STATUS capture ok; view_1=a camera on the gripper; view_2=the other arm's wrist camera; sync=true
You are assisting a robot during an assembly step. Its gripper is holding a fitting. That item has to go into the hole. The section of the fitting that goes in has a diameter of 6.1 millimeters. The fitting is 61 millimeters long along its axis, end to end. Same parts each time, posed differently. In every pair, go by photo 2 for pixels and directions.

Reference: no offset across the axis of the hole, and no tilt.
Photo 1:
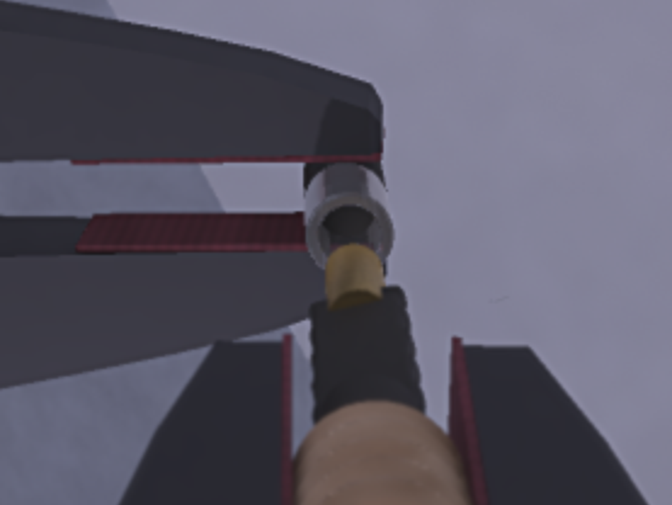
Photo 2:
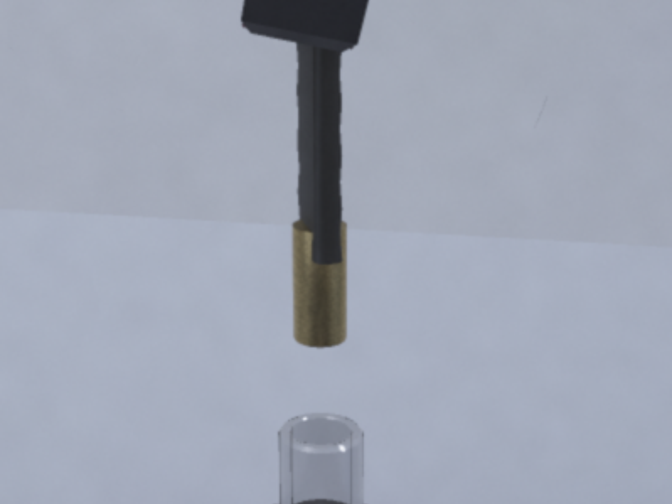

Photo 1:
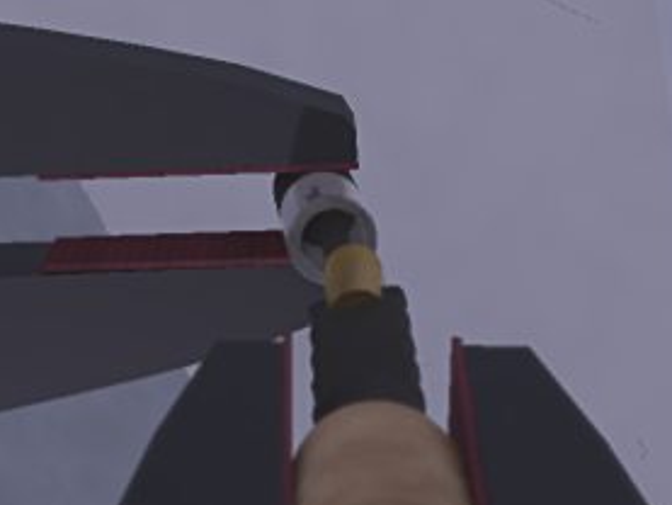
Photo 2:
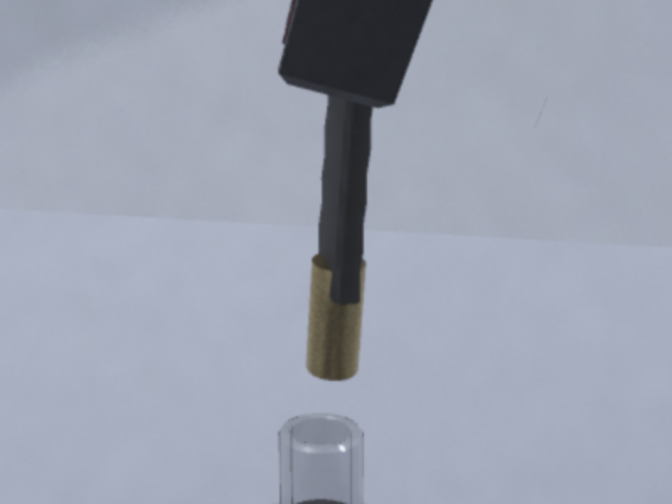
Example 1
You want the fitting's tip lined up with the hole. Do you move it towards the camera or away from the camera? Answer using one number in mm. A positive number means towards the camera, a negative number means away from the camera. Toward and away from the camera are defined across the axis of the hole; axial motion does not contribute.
1.5
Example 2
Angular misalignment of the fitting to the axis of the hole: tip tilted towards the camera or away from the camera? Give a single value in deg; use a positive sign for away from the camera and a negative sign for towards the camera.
4
